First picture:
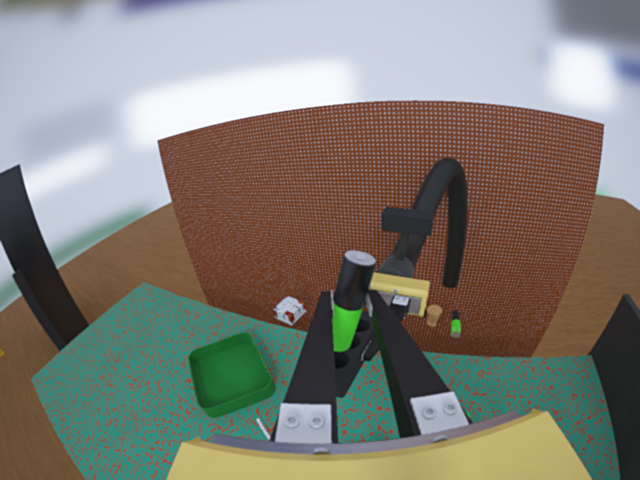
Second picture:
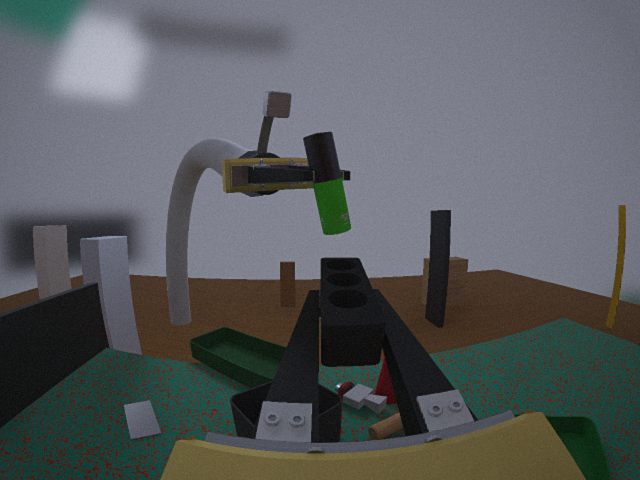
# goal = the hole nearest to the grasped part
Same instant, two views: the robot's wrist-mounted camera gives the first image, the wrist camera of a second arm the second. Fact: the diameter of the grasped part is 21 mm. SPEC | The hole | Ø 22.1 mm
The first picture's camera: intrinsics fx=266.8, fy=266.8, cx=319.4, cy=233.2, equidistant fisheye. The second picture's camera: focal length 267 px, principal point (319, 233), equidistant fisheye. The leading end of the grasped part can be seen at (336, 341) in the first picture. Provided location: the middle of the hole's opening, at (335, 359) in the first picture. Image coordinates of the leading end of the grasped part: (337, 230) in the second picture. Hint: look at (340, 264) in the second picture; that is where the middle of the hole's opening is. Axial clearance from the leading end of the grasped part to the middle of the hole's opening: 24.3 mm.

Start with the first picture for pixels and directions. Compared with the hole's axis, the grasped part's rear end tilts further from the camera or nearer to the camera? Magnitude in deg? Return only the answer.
Nearer, 4°

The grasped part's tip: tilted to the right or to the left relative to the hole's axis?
Left

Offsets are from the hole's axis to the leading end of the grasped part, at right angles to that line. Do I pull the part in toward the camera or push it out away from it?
Push it out away from the camera, 6.5 mm.

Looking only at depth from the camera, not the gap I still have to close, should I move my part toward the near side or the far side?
Toward the far side.
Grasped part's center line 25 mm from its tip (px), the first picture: (344, 315)
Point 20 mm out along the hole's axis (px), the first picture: (336, 340)
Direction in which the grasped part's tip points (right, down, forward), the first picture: [-0.18, 0.92, 0.35]
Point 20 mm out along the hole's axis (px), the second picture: (341, 238)
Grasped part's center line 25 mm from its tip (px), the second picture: (330, 197)
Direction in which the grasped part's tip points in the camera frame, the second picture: [0.20, 0.95, 0.25]
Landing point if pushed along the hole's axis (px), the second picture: (336, 262)
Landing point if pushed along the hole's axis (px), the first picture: (335, 364)
